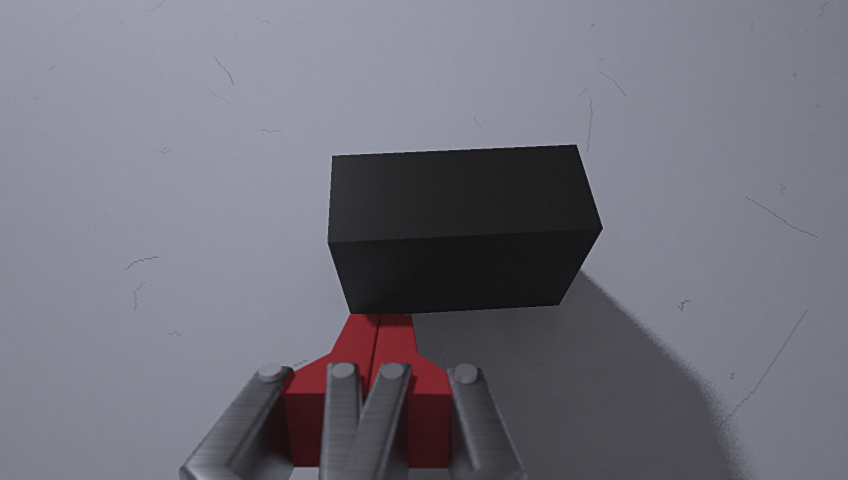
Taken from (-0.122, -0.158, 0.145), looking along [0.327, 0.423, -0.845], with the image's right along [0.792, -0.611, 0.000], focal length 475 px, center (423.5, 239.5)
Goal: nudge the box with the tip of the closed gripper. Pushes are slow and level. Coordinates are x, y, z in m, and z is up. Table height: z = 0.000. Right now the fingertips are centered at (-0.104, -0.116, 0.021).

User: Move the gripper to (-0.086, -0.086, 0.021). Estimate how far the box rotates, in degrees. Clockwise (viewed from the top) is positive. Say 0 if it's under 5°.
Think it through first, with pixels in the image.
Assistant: The push goes from (381, 346) to (373, 236).
In the image, it goes mostly up.
The center of mass is at (455, 237).
The push's line passes left of the center of mass.
Pushing up, left of the center of mass, turns it clockwise.
Answer: 30

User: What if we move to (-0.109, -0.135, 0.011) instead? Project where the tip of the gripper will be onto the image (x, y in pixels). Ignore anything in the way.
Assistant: (408, 423)

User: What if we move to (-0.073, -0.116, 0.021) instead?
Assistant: (467, 284)
